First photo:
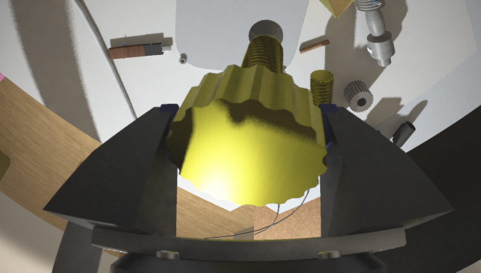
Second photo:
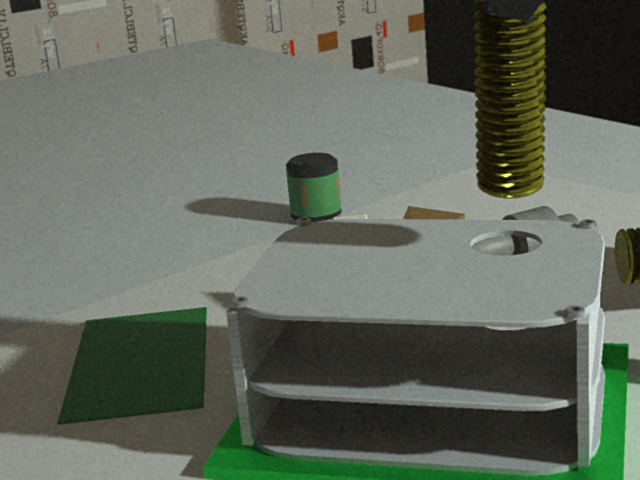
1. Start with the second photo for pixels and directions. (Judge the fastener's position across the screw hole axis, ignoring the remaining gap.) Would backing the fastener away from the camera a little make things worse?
No
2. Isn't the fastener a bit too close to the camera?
Yes
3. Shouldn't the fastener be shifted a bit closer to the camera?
No
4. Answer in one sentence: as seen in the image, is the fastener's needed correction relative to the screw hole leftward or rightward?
Its needed correction is leftward.
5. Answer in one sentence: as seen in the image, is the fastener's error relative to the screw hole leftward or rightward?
Its error is rightward.
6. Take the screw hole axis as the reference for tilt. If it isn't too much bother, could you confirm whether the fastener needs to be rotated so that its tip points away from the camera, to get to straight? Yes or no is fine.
No
